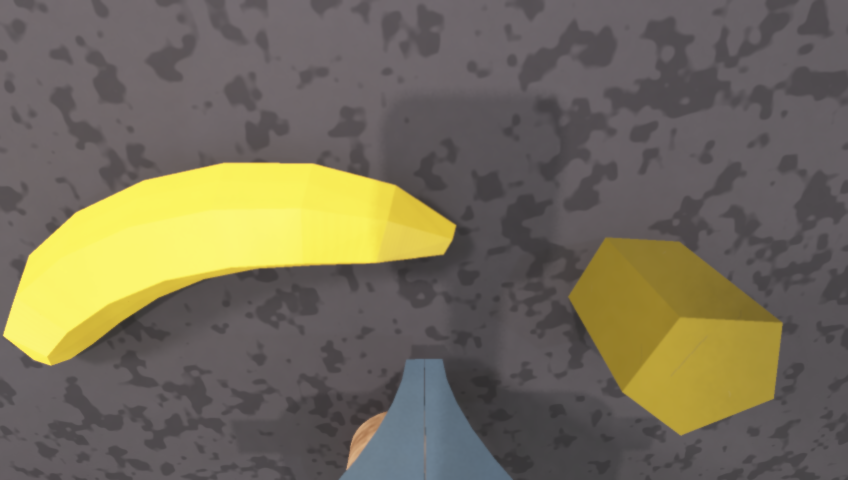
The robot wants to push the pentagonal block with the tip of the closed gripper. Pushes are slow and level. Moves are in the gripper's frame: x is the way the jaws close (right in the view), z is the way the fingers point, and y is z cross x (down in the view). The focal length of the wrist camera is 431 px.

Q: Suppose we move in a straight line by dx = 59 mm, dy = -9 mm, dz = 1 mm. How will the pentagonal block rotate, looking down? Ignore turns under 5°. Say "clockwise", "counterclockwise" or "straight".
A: counterclockwise

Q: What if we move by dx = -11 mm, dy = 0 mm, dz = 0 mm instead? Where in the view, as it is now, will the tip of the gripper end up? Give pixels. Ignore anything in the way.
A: [387, 373]
